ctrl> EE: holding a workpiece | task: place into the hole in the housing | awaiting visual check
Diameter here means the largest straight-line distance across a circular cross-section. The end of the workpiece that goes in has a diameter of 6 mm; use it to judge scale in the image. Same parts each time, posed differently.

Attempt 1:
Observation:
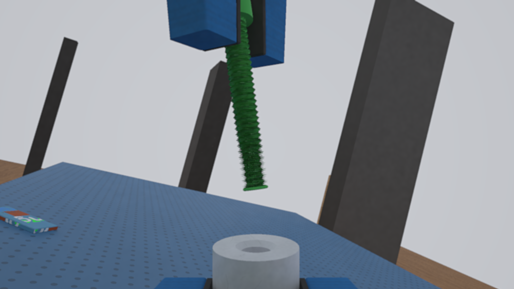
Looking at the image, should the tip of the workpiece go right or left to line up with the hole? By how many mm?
0.1 mm right
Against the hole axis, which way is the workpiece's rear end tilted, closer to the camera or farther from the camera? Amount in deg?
5° farther
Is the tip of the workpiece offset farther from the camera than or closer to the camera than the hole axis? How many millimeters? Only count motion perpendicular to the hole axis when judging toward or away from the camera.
1.6 mm farther
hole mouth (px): [255, 245]
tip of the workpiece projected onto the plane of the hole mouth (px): [255, 243]
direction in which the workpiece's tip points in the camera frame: [0.13, 0.99, -0.09]
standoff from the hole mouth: 12.2 mm

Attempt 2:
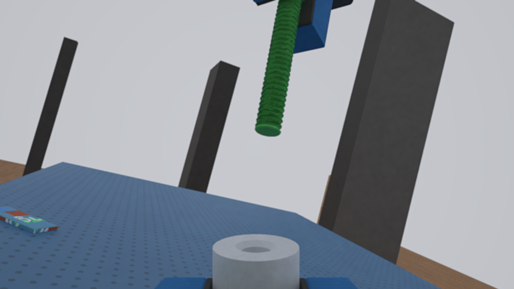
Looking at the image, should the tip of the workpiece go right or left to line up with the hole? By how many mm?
2.5 mm left
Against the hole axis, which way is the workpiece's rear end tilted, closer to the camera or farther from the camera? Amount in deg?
19° farther
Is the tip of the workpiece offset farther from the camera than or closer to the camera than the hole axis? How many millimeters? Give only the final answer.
0.9 mm closer
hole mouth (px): [255, 245]
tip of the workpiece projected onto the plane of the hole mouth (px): [267, 247]
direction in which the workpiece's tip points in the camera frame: [-0.17, 0.93, -0.32]
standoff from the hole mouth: 25.0 mm

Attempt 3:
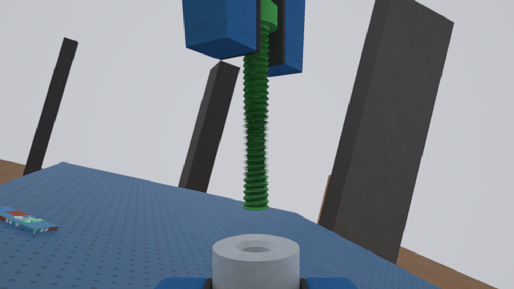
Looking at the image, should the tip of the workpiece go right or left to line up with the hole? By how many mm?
0.0 mm
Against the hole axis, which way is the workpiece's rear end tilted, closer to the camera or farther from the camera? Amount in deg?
0°
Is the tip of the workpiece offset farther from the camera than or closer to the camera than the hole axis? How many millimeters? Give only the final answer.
0.0 mm
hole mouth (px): [255, 245]
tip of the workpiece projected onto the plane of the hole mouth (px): [255, 245]
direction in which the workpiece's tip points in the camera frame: [0.00, 1.00, 0.00]
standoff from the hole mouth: 8.2 mm

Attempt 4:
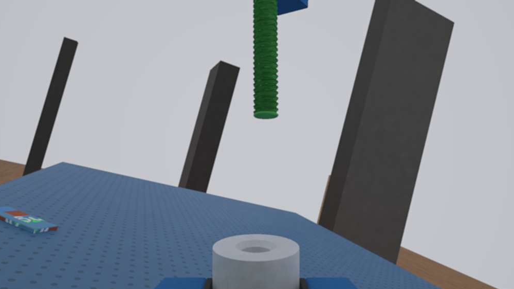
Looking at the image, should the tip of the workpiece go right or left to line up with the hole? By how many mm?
2.2 mm left
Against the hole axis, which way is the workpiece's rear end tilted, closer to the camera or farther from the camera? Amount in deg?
8° farther
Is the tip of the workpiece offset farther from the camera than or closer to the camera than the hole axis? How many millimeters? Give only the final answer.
3.5 mm farther
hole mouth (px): [255, 245]
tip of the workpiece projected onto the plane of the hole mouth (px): [265, 241]
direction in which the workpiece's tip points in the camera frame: [0.00, 0.99, -0.13]
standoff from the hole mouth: 28.8 mm

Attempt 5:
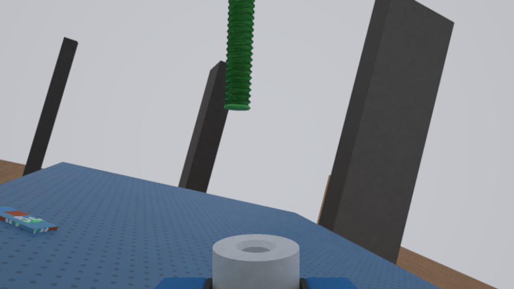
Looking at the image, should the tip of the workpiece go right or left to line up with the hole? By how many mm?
4.1 mm right
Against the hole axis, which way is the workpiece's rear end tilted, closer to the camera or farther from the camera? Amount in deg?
1° farther
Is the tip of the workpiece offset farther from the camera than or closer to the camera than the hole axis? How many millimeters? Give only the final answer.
0.5 mm closer
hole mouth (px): [255, 245]
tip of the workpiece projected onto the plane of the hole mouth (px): [237, 246]
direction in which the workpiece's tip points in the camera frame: [-0.04, 1.00, -0.02]
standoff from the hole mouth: 30.0 mm

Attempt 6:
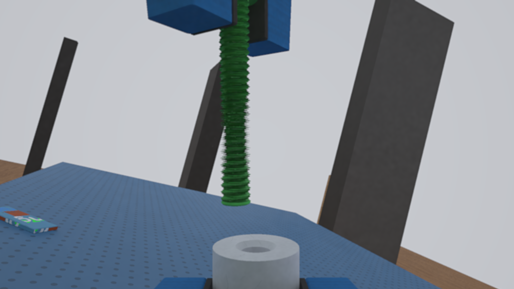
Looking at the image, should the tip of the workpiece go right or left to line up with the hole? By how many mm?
4.2 mm right
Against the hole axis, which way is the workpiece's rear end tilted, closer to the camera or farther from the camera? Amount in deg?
2° closer
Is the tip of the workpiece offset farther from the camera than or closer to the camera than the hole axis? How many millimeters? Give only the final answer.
7.4 mm closer
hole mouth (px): [255, 245]
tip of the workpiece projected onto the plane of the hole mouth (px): [235, 257]
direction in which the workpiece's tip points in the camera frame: [0.01, 1.00, 0.04]
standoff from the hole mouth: 10.7 mm

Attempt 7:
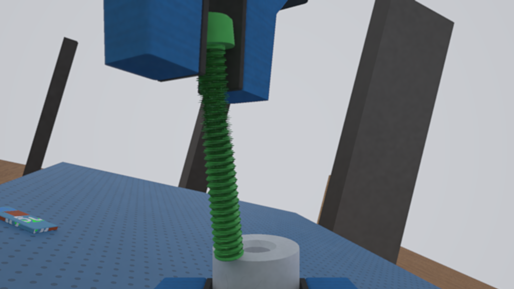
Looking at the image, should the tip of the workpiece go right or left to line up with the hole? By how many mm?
5.5 mm right
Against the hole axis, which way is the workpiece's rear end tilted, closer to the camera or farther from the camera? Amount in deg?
7° closer
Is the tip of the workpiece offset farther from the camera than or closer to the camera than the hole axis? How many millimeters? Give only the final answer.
7.4 mm closer
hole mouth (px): [255, 245]
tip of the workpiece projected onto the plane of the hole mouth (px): [229, 257]
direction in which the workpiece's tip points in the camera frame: [0.08, 0.99, 0.12]
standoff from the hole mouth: 0.5 mm

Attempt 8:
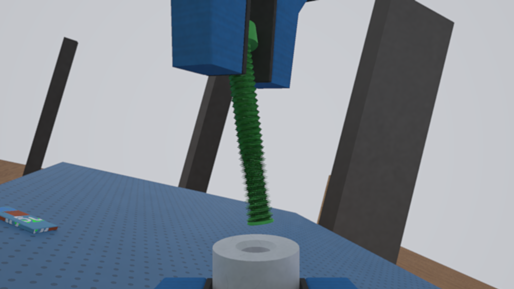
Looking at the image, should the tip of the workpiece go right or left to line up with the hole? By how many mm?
1.0 mm left
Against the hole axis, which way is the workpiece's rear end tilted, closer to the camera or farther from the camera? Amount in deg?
7° farther
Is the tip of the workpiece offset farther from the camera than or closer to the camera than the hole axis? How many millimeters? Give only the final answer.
2.2 mm closer
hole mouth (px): [255, 245]
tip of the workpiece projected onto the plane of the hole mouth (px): [260, 249]
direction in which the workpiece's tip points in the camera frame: [0.13, 0.98, -0.12]
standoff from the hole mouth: 5.5 mm
